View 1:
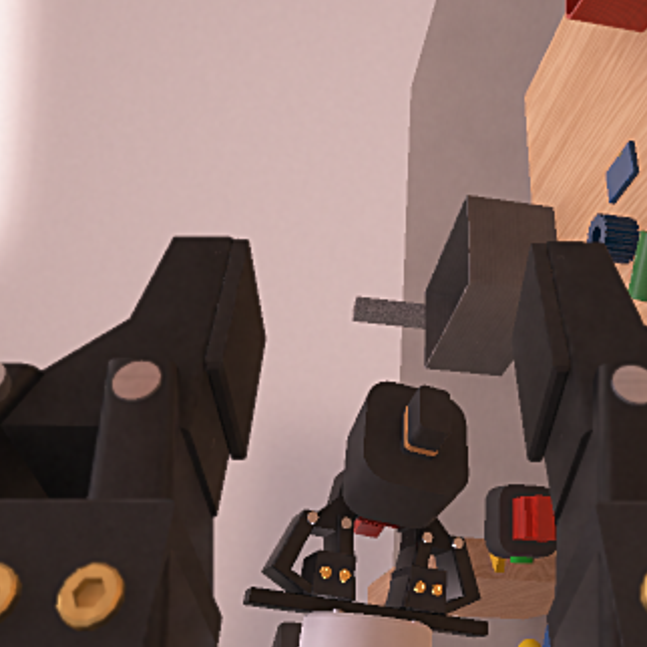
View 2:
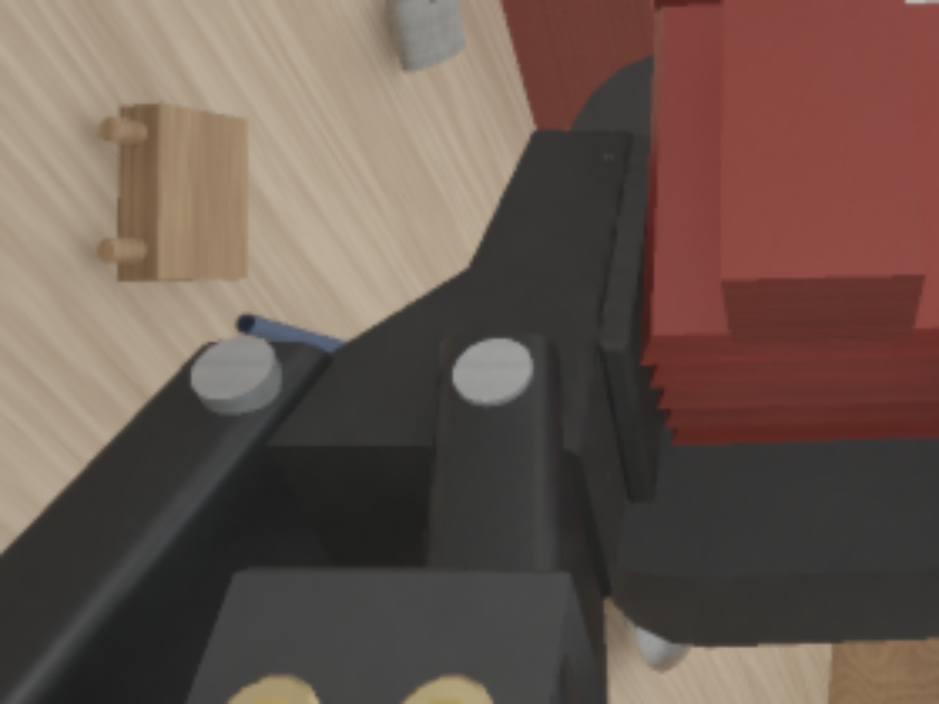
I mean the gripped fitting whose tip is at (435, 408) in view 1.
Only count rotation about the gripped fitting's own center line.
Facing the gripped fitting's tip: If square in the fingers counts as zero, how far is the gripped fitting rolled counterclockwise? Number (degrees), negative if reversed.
-2
